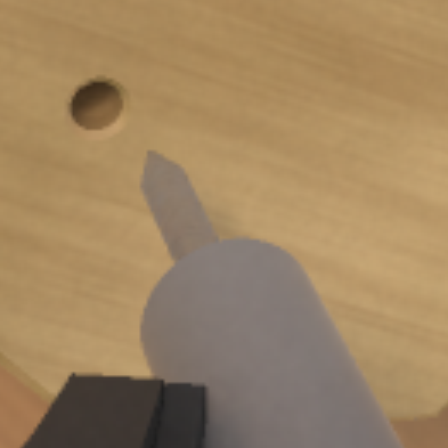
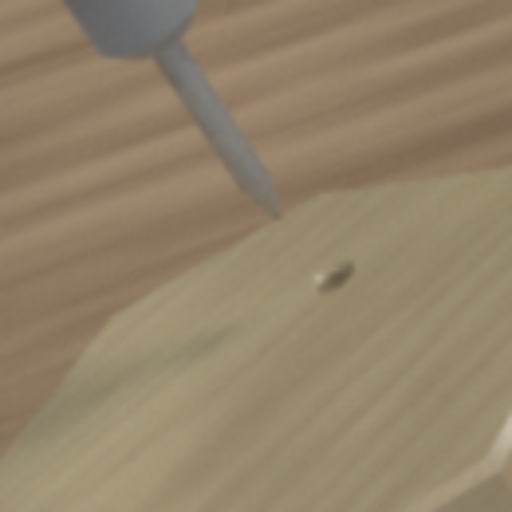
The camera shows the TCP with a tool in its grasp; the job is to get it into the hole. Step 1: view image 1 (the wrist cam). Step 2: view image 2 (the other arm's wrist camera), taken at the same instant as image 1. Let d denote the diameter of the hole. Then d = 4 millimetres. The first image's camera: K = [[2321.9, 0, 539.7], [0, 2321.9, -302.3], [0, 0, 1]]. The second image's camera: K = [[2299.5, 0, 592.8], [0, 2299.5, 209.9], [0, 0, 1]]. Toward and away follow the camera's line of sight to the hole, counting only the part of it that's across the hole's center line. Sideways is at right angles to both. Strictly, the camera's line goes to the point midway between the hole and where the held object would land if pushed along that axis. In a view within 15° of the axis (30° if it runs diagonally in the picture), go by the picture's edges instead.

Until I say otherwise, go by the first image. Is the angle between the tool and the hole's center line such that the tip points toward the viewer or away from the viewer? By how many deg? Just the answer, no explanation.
2 deg toward
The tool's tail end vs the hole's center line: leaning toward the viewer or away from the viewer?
away
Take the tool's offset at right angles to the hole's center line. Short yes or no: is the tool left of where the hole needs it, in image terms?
No
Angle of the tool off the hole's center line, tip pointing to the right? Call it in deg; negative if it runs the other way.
-1
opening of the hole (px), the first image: [97, 109]
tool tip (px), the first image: [150, 153]
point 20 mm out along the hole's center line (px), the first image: [141, 224]
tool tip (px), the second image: [280, 219]
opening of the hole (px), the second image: [332, 277]
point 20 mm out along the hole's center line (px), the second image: [237, 121]
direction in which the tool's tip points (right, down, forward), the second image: [0.43, 0.75, 0.50]
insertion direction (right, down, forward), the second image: [0.41, 0.78, 0.48]
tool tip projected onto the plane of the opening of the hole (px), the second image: [324, 292]
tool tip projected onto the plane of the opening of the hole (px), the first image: [128, 102]
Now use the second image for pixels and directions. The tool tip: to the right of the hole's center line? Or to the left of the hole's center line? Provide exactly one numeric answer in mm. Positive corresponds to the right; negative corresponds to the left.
-1
